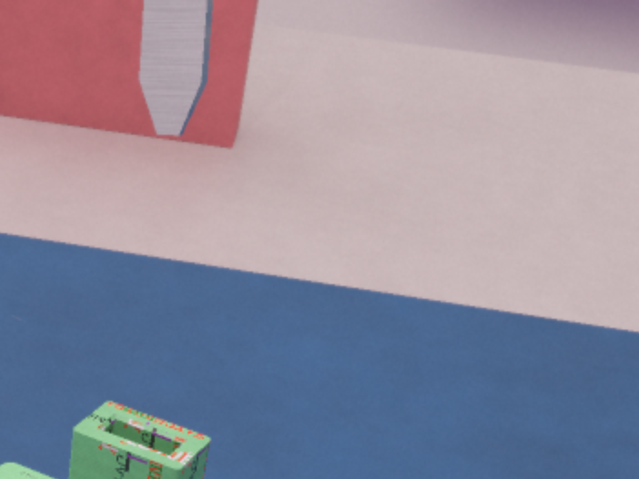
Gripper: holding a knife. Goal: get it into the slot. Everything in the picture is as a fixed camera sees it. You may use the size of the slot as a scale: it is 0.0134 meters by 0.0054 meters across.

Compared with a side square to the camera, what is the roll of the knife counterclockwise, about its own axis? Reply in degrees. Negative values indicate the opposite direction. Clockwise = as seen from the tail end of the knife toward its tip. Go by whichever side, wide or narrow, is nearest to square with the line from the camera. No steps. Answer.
-25
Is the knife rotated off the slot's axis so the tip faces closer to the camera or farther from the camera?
Closer
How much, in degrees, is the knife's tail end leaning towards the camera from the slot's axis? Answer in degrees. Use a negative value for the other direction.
-17
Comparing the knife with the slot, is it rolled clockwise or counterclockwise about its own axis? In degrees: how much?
Counterclockwise, 1 degree
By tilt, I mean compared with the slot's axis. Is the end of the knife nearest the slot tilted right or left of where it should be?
right
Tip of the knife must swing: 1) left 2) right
1
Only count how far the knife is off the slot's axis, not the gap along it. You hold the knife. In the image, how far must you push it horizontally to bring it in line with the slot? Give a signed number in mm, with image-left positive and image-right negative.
-2 mm
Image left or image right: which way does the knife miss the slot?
Image left
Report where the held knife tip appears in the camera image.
(169, 134)
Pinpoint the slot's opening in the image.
(142, 434)
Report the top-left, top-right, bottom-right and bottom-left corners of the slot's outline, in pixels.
(101, 427), (116, 415), (182, 440), (168, 452)
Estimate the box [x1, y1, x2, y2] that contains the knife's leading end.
[156, 134, 181, 135]
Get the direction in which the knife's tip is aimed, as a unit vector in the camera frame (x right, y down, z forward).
[-0.05, 0.97, 0.24]
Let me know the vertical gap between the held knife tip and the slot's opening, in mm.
54 mm
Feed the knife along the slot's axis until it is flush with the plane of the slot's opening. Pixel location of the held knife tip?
(131, 434)
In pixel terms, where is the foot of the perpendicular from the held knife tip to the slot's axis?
(180, 135)
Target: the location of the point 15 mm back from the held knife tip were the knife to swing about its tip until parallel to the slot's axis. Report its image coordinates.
(181, 36)
